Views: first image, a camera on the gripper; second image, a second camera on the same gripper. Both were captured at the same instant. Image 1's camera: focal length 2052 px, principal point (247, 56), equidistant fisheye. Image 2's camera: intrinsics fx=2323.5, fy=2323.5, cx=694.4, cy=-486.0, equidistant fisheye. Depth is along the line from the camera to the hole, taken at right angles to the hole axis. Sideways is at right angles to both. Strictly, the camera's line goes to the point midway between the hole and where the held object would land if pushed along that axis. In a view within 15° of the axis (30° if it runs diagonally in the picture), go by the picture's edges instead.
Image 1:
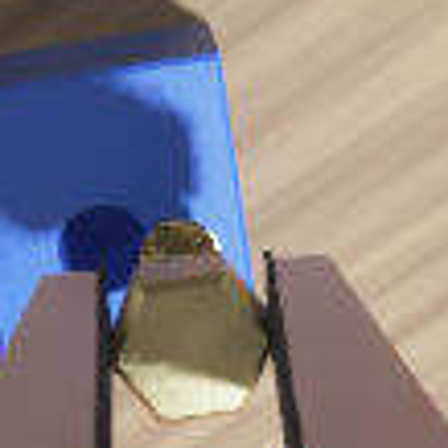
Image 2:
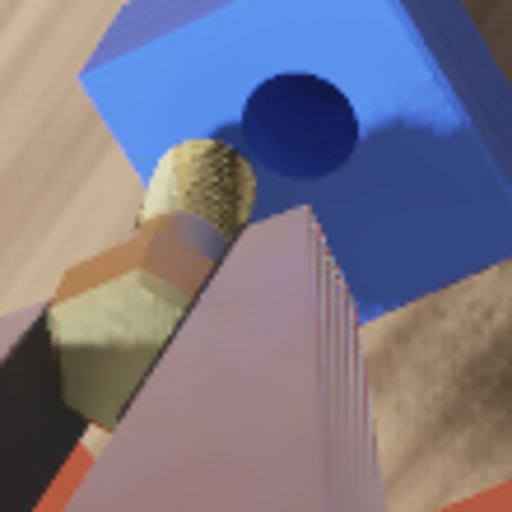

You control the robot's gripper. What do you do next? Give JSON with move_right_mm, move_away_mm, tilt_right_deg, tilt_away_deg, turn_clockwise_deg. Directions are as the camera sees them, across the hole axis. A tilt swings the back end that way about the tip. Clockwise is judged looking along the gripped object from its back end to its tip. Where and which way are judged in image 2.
{"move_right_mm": 5.0, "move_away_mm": -5.2, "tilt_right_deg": -2, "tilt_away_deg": 0, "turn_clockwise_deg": 0}
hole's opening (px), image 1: (104, 249)
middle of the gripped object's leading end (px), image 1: (181, 257)
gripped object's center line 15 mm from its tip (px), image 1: (186, 302)
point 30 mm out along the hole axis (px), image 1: (113, 351)
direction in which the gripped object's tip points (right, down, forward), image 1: [-0.06, -0.17, 0.98]
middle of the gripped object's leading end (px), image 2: (206, 181)
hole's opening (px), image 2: (299, 126)
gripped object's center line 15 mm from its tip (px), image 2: (175, 271)
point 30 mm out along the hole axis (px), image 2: (234, 305)
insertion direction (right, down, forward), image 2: [-0.02, -0.15, 0.99]
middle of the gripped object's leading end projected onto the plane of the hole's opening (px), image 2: (217, 157)
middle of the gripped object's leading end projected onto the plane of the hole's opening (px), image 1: (178, 243)
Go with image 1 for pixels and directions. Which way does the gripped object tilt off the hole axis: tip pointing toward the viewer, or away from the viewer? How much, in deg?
away, 1°
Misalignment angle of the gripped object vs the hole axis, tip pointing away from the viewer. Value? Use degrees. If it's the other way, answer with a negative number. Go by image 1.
+1
